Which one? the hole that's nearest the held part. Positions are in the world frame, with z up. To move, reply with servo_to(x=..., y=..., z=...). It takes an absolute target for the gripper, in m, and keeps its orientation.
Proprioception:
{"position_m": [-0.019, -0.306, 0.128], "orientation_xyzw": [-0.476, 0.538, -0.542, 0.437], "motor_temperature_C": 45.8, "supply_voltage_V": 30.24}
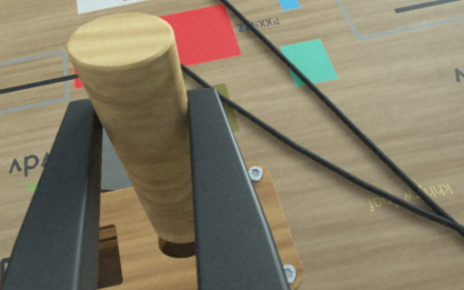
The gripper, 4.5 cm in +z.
servo_to(x=-0.019, y=-0.306, z=0.173)
